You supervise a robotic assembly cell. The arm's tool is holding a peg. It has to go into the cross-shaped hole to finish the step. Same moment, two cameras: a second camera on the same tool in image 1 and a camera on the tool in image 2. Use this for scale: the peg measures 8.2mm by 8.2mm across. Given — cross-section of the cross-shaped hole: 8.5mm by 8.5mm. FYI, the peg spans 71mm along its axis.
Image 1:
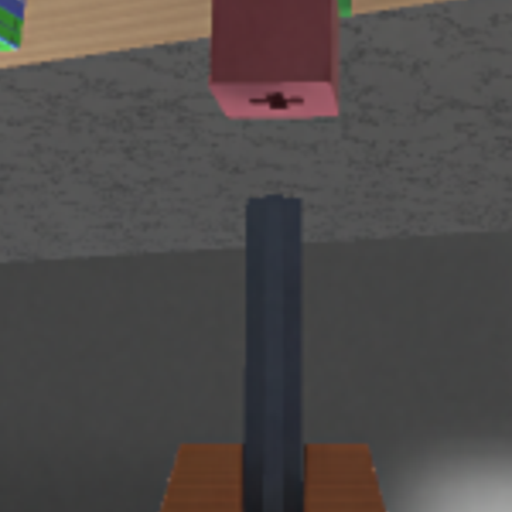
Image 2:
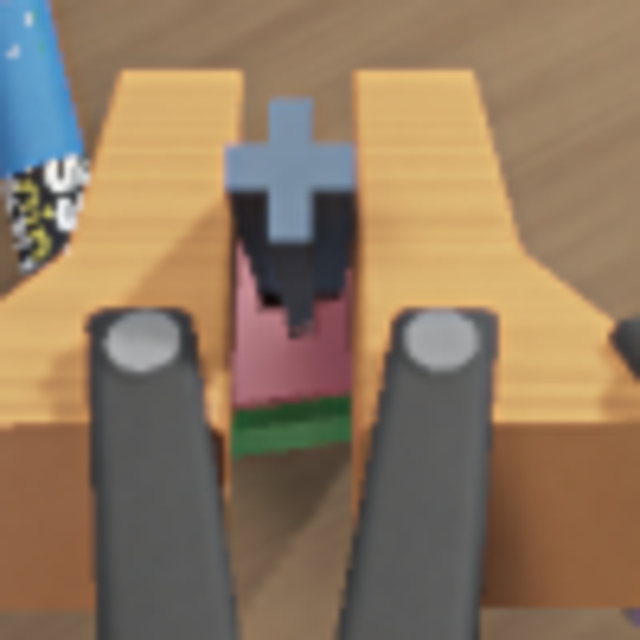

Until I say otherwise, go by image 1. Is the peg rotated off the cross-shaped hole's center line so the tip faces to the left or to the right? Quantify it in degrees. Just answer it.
Left, 1 deg
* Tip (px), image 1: [274, 200]
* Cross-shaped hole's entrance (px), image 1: [276, 101]
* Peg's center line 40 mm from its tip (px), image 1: [273, 480]
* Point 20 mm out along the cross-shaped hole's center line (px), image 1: [273, 227]
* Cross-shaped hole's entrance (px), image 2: [299, 291]
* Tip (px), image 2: [300, 276]
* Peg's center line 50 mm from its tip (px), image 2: [294, 210]
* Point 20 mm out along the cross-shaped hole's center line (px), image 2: [301, 271]
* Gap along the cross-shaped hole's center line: 15.8 mm
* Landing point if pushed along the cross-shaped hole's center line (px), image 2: [299, 291]
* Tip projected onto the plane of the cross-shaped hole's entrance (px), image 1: [276, 100]
